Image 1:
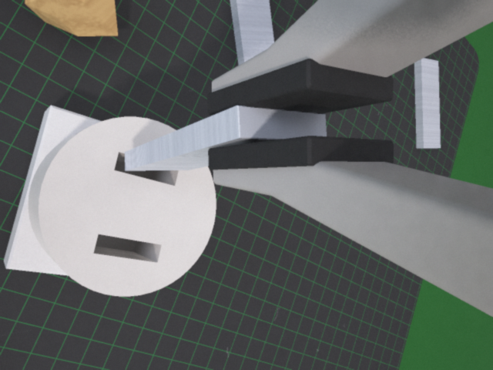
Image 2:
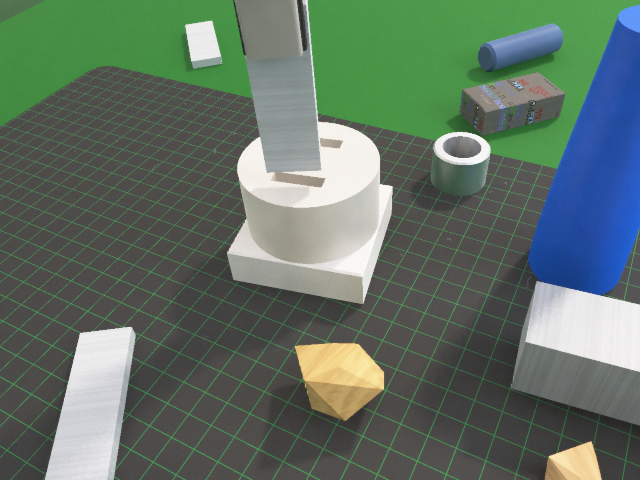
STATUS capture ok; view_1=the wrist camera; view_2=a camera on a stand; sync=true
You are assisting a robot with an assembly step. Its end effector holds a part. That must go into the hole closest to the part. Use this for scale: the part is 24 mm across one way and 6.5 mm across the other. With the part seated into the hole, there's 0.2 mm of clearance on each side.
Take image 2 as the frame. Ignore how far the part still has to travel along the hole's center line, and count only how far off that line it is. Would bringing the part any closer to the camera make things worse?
Yes
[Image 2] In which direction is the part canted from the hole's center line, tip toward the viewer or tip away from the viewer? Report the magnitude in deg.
away, 3°
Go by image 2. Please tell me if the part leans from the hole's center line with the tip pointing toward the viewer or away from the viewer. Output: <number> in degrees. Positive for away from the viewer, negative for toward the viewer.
+3
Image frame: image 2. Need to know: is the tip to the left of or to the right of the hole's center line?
left
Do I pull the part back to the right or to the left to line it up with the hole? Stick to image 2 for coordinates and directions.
right
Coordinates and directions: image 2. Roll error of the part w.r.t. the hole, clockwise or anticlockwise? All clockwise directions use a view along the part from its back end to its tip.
anticlockwise
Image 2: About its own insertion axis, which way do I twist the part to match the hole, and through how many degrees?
Clockwise, through 15 degrees.
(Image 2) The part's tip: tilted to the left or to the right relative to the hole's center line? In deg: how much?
right, 1°
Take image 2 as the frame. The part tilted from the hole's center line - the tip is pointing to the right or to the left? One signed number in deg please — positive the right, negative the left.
+1
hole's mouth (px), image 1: [147, 169]
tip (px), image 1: [157, 161]
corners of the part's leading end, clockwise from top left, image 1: [124, 152], [187, 153], [188, 170], [125, 170]
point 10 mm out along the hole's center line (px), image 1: [157, 168]
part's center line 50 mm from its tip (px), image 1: [228, 141]
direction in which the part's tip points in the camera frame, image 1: [-0.55, 0.06, 0.83]
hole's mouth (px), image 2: [297, 179]
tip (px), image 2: [294, 167]
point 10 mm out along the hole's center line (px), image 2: [295, 161]
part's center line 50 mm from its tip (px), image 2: [280, 63]
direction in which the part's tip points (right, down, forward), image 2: [0.07, 0.67, 0.74]
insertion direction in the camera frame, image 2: [0.06, 0.71, 0.70]
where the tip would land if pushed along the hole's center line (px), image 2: [296, 183]
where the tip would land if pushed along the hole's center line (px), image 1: [149, 162]
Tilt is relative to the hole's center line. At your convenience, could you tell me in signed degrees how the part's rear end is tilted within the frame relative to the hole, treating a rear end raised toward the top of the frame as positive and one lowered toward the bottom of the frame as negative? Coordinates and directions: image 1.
+3°
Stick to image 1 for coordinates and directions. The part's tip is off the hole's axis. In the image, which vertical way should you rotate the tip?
Up
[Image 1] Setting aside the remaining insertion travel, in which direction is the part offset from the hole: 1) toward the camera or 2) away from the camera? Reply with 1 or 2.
2
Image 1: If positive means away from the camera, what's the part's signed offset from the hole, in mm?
+0.8 mm
